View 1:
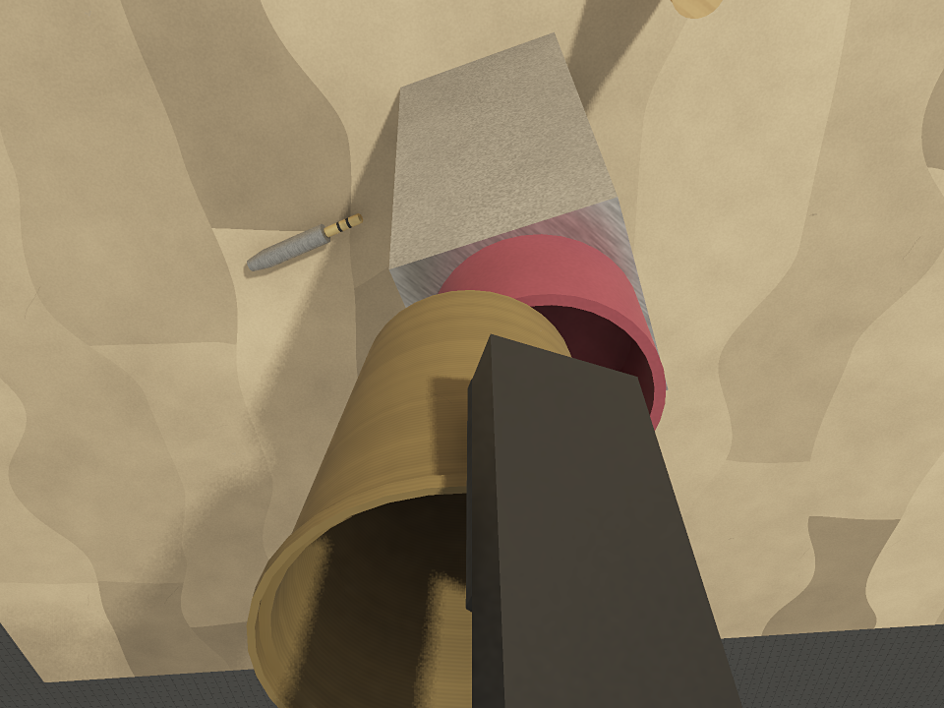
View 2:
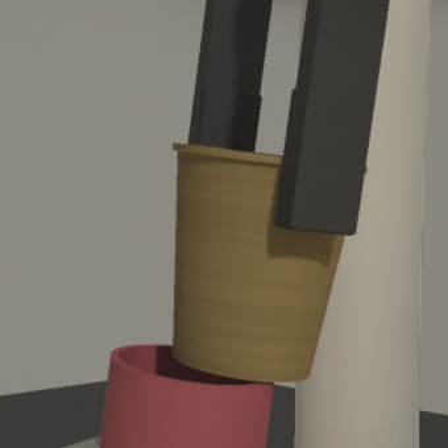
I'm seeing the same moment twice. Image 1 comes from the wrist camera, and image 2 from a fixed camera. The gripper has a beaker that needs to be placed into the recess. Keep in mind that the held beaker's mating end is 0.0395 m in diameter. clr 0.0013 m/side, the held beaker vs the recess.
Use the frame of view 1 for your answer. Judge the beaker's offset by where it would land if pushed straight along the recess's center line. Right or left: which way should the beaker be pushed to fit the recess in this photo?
It should be pushed to the right.
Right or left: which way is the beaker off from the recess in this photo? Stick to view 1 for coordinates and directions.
It's off to the left.
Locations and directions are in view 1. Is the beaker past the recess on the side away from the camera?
No
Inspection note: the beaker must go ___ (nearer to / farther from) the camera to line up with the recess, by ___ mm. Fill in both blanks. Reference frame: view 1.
Farther from, 5.8 mm
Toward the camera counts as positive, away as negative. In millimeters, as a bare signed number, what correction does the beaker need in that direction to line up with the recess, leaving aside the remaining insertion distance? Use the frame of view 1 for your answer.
-5.8
